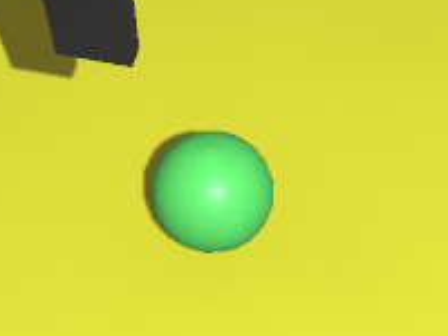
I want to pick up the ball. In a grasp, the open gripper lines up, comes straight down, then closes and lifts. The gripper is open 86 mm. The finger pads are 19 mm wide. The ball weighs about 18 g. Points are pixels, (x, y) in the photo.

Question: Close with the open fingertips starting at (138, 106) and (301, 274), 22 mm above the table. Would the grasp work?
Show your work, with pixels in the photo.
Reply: Way in: clear.
The fingers overlap it by 16 mm from their tips.
Width at the pads: 36 mm
Once gripped, the pads press on it about 10° from head-on.
Weight: about 18 g
Center of mass: (212, 192), 1 mm horizontally from the middle of where it's gripped
The pads can hold that.
Answer: Yes.
